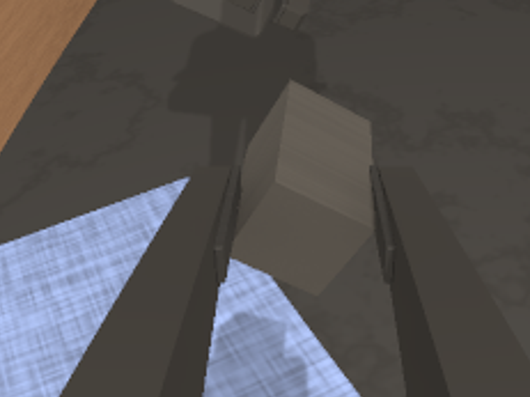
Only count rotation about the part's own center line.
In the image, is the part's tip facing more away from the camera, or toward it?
away
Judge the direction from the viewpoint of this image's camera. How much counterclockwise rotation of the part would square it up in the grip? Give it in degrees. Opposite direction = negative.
30
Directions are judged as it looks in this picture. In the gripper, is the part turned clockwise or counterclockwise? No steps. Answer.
clockwise
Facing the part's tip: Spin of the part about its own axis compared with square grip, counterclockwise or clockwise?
counterclockwise
